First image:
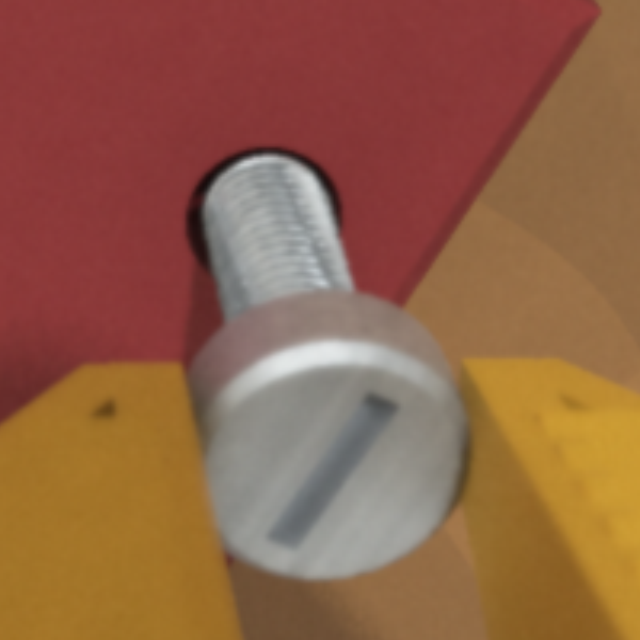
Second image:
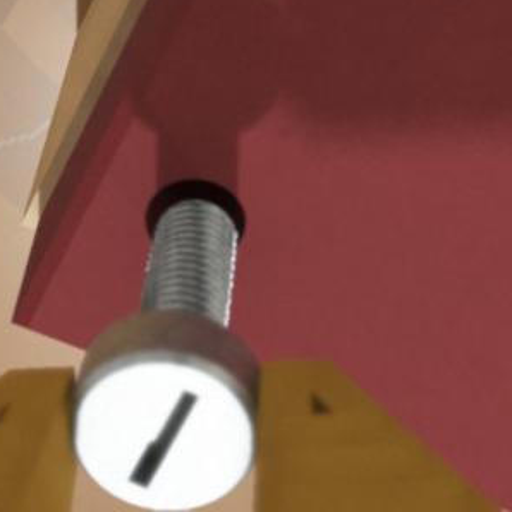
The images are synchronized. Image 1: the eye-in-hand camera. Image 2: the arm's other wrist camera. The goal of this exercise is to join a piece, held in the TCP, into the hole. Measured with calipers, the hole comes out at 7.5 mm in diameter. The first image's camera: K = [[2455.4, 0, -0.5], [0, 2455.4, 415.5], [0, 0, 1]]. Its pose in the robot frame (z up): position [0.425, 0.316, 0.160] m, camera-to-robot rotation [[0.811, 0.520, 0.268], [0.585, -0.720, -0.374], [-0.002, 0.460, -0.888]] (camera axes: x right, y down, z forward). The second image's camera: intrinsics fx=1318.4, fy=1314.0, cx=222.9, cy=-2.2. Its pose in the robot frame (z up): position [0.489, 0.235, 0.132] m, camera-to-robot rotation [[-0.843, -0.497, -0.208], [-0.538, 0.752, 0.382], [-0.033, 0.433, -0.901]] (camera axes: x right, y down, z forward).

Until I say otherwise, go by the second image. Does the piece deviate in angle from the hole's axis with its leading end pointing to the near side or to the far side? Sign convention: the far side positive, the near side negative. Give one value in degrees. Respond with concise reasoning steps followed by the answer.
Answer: Leading end at [196, 233]
20 mm back along its center line: [168, 408]
If it were straight, that would be at [179, 429]
The difference has a component of 19.6 px to the near side
At about 12.63 px/mm, that's 19.6 / 12.63 = 1.6 mm
Its back end leans asin(1.6 / 20) = 5° that way, so its leading end points to the far side
=> 5
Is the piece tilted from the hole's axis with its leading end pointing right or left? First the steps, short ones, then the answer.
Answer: Leading end at [196, 233]
20 mm back along its center line: [168, 408]
If it were straight, that would be at [179, 429]
The difference has a component of 12.7 px left
At about 16.66 px/mm, that's 12.7 / 16.66 = 0.8 mm
Its back end leans asin(0.8 / 20) = 2° that way, so its leading end points right
=> Right
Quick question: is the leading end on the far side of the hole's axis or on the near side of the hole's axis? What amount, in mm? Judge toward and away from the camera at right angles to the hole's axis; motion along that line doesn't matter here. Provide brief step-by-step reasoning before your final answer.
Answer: The second image: leading end at [196, 233], hole at [195, 221]
The first image: leading end at [264, 208], hole at [263, 220]
Let g be the gap along the axis, d the offset away from the second image's camera, and s the offset to the right in the second image
s ≈ 0.1 mm
In the second image it looks 0.8 mm out along the axis: 0.58 g + 0.81 d = 0.8
In the first image it looks -0.5 mm out along the axis: 0.4 g - 0.84 d - 0.36 s = -0.5
Solving: g = 0.4 mm, d = 0.7 mm
=> 0.7 mm to the far side
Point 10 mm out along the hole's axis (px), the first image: [285, 309]
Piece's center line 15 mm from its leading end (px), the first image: [306, 371]
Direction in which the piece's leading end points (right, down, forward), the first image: [-0.03, -0.53, 0.85]
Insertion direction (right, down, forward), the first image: [0.00, -0.46, 0.89]
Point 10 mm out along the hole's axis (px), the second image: [187, 308]
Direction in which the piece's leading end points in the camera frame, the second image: [0.06, -0.36, 0.93]
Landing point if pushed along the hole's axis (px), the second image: [196, 230]
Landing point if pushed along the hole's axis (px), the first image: [264, 205]
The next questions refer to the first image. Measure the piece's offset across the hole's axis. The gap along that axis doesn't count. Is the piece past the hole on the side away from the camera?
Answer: No
